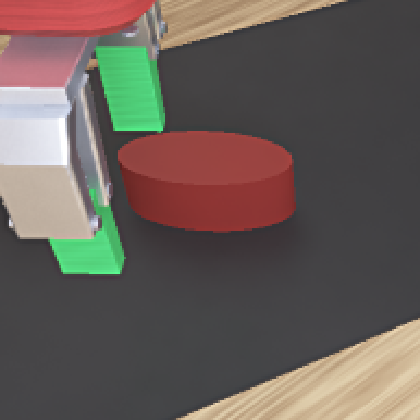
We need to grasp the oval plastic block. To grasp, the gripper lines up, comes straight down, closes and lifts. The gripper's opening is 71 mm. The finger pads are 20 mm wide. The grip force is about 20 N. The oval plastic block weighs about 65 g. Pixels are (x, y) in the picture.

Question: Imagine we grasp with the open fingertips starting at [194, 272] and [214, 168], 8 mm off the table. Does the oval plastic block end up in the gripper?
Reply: No
